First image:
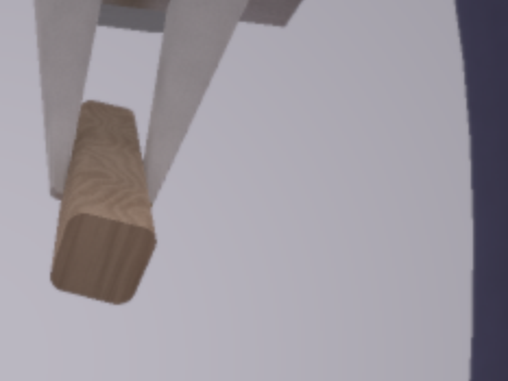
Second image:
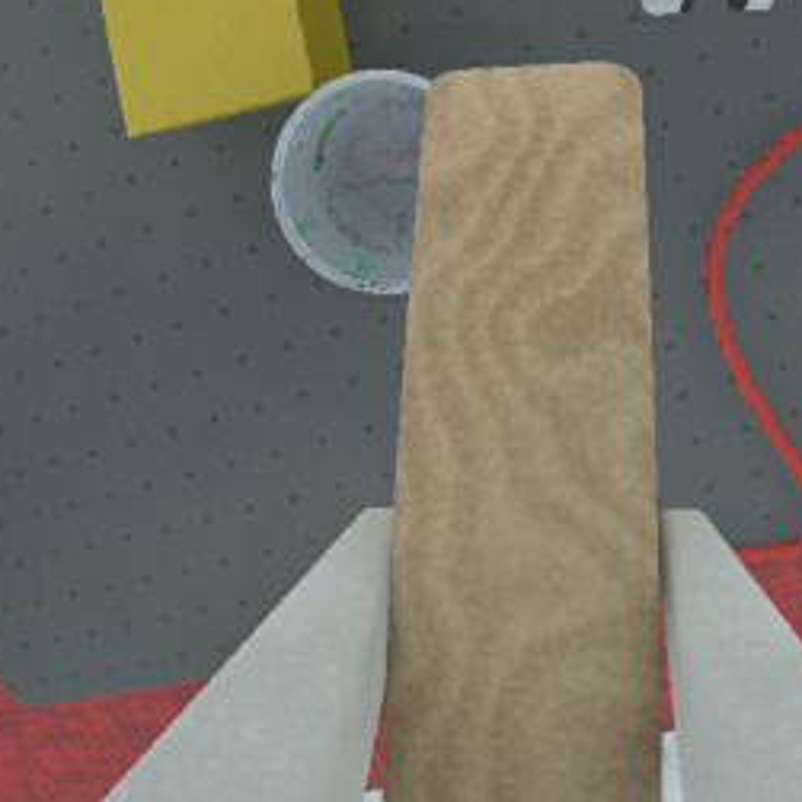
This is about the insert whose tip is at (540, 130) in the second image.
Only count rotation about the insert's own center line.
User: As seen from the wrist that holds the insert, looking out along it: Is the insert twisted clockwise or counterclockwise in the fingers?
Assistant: Counterclockwise

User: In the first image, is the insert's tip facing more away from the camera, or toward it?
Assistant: Toward

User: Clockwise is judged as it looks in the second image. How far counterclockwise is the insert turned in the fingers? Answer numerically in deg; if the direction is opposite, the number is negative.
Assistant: +5
